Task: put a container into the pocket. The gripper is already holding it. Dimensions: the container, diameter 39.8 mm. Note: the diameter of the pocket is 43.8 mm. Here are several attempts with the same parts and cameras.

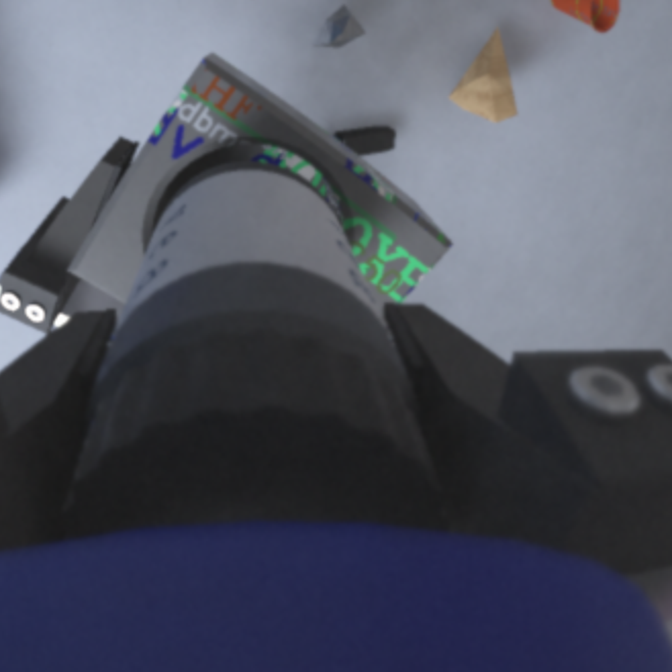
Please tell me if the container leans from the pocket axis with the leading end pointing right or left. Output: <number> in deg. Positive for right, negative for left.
0.0
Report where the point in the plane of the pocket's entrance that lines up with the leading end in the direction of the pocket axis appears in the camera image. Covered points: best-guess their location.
(248, 241)

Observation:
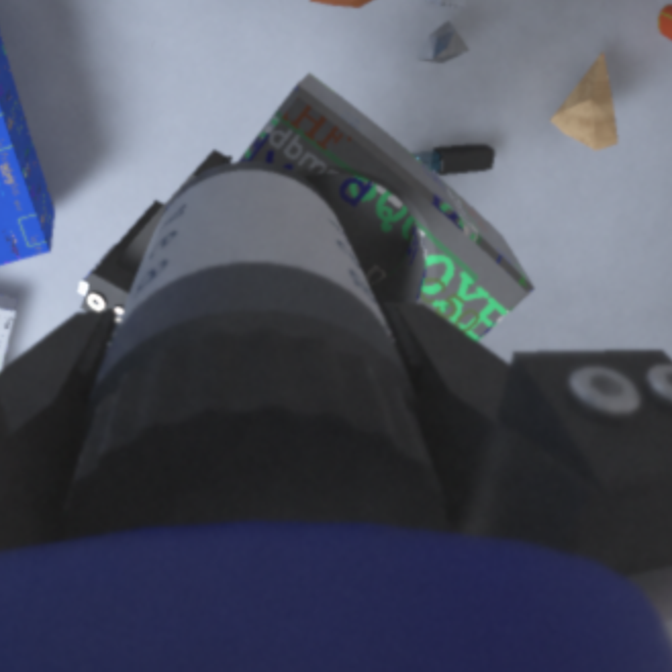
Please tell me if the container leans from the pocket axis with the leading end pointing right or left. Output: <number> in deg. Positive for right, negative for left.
-9.8
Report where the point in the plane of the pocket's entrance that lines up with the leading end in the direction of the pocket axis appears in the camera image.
(252, 240)

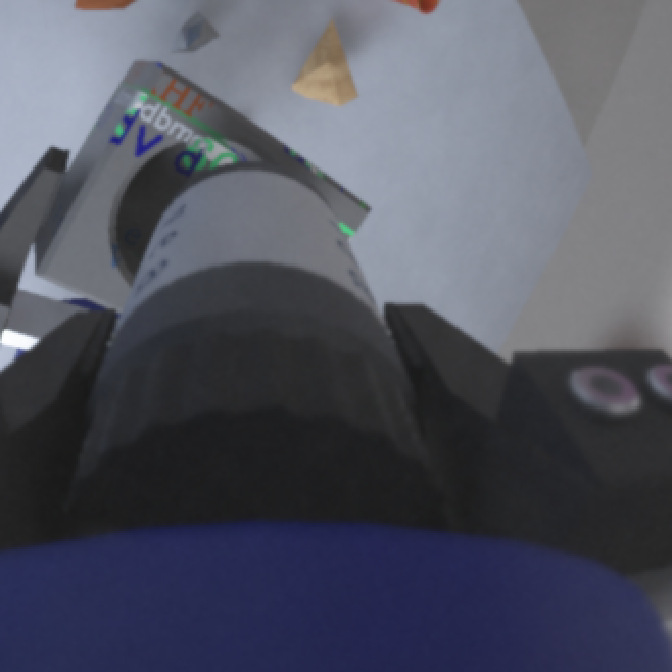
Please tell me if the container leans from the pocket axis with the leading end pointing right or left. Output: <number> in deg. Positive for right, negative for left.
19.1
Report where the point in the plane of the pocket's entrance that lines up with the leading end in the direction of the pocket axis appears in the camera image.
(219, 221)

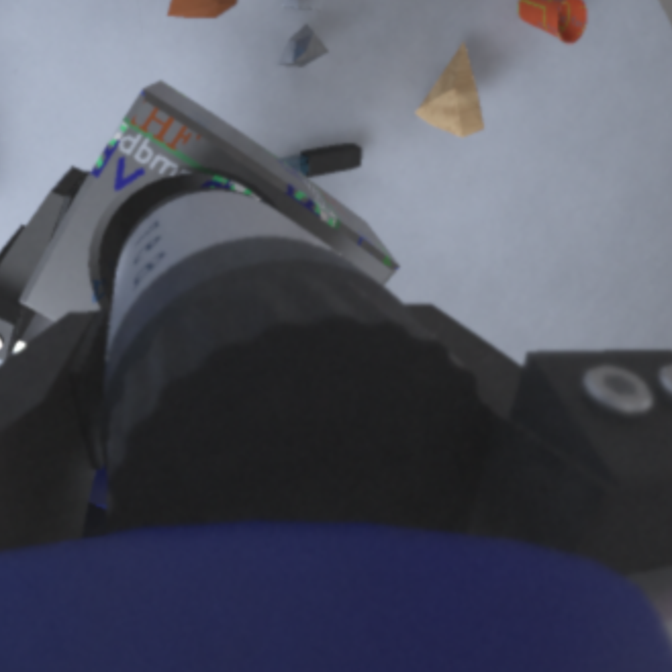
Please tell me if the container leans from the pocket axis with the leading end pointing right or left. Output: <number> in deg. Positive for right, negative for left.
-7.2
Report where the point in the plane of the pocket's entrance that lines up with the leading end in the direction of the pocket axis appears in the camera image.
(209, 269)

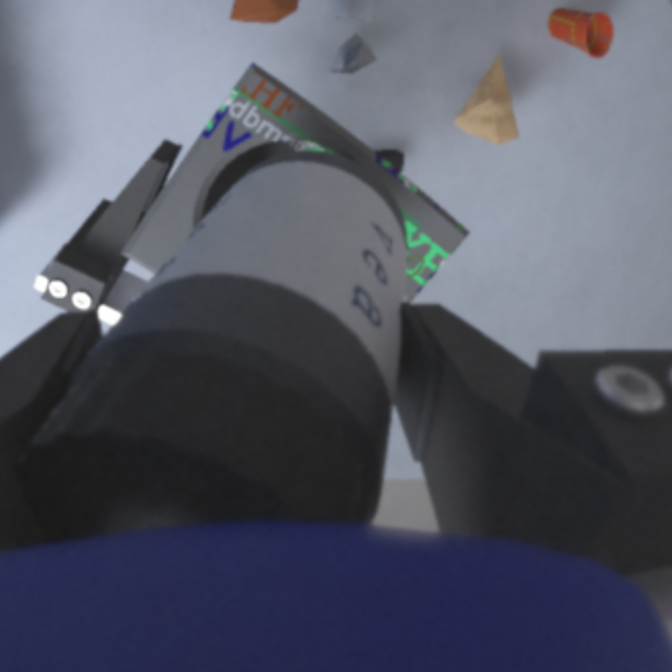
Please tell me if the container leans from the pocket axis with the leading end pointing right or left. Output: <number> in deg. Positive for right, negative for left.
17.7
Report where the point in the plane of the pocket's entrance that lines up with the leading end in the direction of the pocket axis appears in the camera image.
(304, 214)

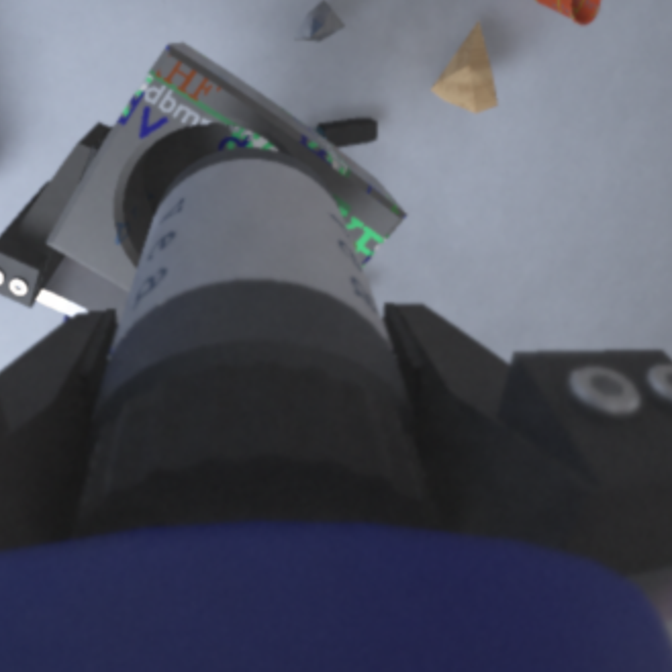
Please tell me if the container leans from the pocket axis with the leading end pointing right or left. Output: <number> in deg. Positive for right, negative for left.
-0.5
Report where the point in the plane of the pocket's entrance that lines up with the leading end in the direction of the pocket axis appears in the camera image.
(247, 211)

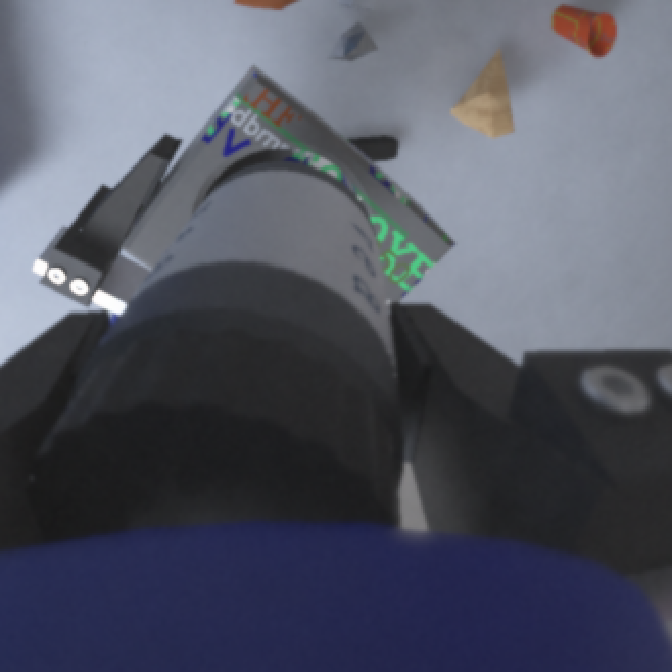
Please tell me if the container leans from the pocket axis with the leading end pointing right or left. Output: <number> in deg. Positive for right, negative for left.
8.7
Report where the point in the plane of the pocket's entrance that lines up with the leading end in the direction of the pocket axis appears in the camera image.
(277, 213)

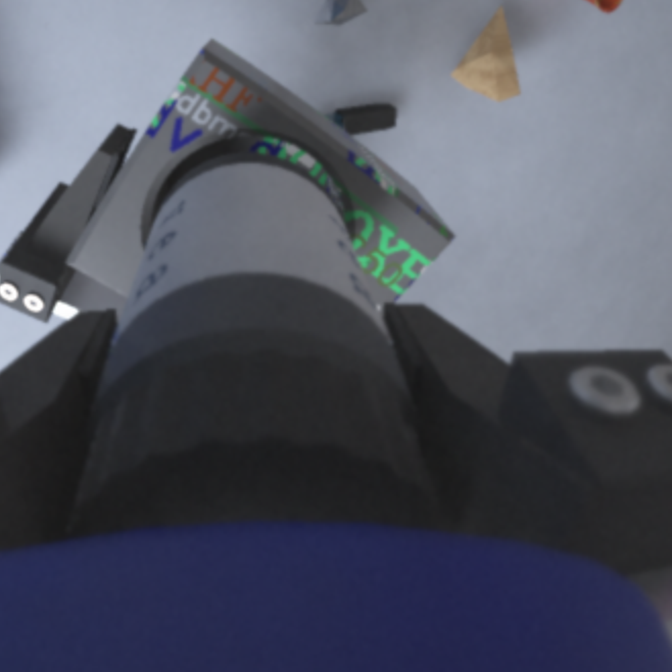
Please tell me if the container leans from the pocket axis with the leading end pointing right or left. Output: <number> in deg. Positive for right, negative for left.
0.0
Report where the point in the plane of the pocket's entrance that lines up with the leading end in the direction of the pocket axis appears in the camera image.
(248, 232)
